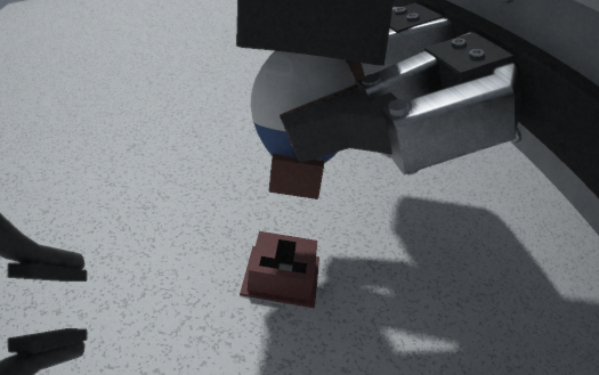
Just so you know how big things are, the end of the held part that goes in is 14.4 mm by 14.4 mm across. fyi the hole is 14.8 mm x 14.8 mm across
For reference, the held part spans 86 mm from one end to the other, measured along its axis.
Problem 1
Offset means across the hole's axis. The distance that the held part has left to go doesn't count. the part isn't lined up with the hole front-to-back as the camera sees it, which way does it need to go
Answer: forward, toward the camera

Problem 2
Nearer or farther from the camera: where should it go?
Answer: nearer

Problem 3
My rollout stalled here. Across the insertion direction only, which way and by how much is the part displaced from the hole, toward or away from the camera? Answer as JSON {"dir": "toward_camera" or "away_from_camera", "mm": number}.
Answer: {"dir": "away_from_camera", "mm": 4.5}

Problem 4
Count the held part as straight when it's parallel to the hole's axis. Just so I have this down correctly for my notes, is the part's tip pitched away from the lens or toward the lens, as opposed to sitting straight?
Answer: Toward

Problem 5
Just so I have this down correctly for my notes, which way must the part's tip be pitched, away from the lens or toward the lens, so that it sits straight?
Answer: Away
